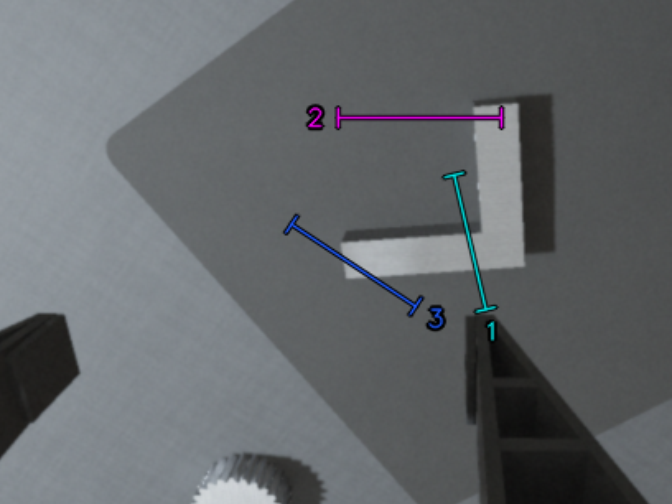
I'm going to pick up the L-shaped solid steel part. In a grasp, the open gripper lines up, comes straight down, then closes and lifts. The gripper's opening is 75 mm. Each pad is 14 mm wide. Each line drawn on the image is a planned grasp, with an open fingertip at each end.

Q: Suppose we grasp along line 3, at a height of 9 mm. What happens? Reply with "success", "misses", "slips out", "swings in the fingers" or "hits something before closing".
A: slips out
